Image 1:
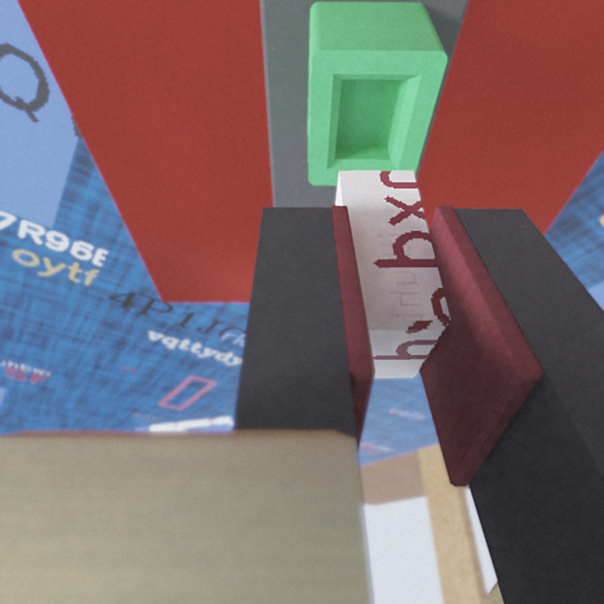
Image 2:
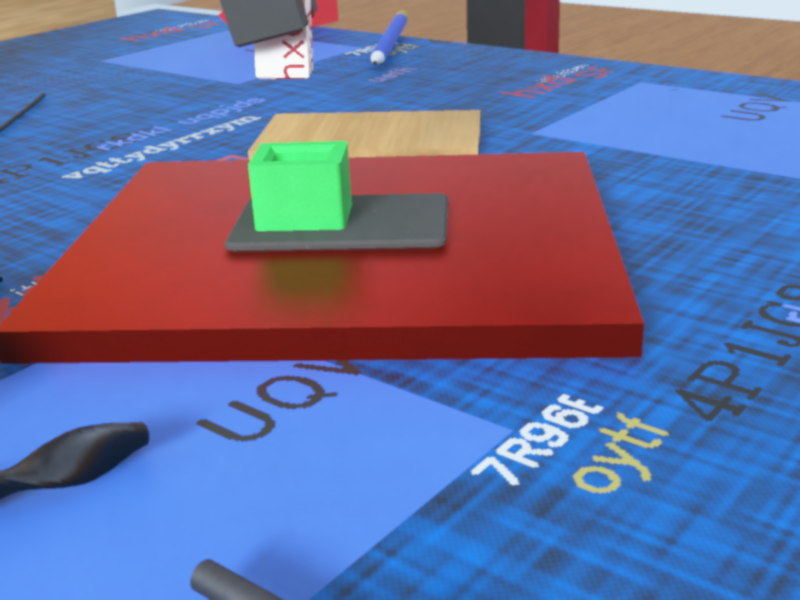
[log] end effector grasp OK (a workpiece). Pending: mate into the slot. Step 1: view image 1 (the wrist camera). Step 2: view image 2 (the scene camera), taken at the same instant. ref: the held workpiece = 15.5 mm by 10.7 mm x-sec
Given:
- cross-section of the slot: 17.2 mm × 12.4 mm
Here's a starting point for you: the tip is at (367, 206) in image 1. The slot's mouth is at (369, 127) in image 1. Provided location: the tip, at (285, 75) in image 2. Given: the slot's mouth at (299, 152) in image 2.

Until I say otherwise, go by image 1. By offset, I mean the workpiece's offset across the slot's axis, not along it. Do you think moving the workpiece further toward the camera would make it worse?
Yes
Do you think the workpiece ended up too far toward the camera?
Yes
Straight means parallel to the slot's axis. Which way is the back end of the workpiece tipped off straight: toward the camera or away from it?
The back end is tipped away from the camera.
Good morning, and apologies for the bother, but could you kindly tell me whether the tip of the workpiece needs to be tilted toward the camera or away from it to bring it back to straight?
Away
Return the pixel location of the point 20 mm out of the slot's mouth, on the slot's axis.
(380, 193)
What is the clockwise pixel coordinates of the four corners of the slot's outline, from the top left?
(342, 83), (409, 84), (391, 164), (334, 164)
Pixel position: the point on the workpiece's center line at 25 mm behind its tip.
(388, 346)
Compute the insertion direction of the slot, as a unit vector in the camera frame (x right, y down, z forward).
[0.00, -0.82, 0.57]
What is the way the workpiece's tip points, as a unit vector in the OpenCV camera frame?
[-0.02, -0.84, 0.54]
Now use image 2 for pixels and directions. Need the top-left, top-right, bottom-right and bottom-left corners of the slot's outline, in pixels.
(275, 147), (328, 146), (323, 158), (268, 159)
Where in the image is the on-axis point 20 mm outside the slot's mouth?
(293, 89)
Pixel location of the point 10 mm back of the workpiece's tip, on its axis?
(283, 41)
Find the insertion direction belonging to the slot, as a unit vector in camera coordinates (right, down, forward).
[0.04, 0.90, 0.43]
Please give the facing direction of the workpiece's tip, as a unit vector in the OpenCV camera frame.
[0.01, 0.91, 0.42]
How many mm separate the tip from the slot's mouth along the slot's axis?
25.1 mm
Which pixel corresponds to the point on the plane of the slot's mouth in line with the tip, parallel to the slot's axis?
(292, 155)
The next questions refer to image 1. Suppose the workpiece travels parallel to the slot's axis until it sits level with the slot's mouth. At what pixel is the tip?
(355, 120)
